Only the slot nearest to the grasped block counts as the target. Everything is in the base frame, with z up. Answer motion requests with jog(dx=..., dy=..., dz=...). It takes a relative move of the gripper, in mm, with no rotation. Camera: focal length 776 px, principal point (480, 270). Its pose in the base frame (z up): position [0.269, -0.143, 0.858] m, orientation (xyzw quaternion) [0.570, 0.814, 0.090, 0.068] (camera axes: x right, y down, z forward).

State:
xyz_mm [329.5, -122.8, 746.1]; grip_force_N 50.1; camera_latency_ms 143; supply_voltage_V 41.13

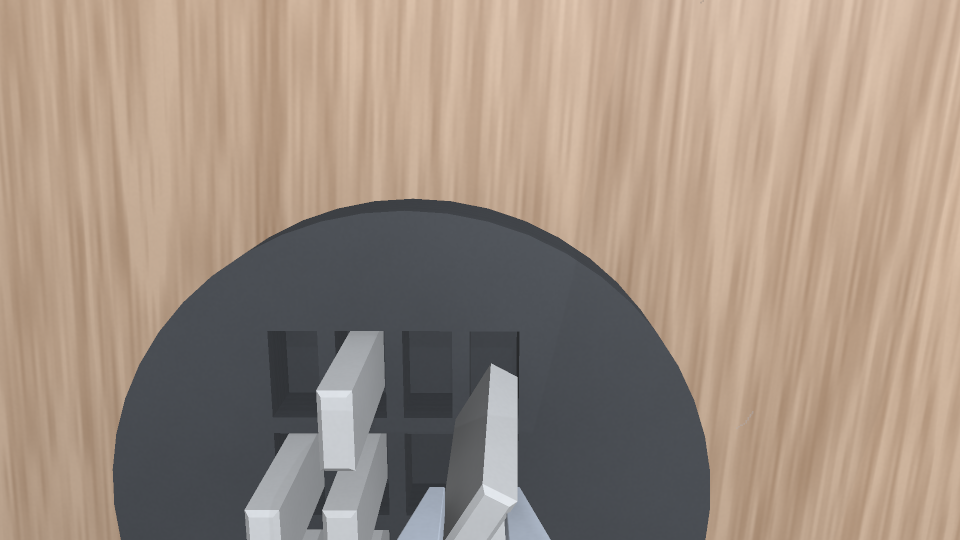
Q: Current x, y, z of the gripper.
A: [329.5, -122.8, 746.1]
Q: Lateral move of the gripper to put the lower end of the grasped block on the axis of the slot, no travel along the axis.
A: jog(dx=-3.9, dy=0.2, dz=0.0)
